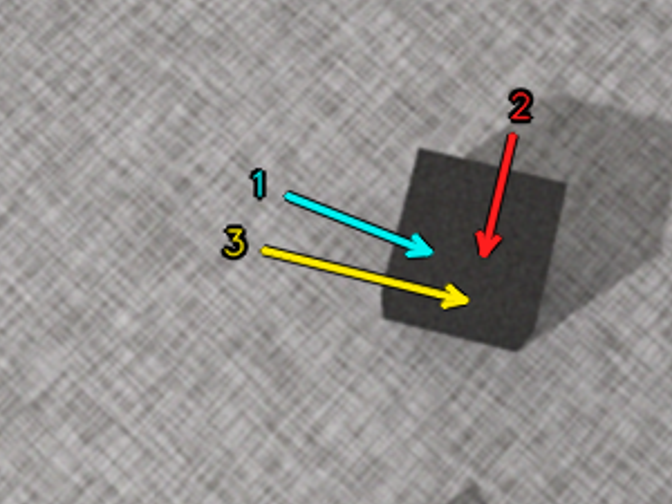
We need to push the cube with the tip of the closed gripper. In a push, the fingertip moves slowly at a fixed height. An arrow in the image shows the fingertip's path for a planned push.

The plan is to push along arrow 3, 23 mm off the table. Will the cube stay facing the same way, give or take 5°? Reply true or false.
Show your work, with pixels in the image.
The push goes from [264, 250] to [464, 300].
In the image, it goes mostly right.
The center of mass is at [470, 254].
The push's line passes below the center of mass.
Pushing right, below the center of mass, turns it counterclockwise.
Answer: false
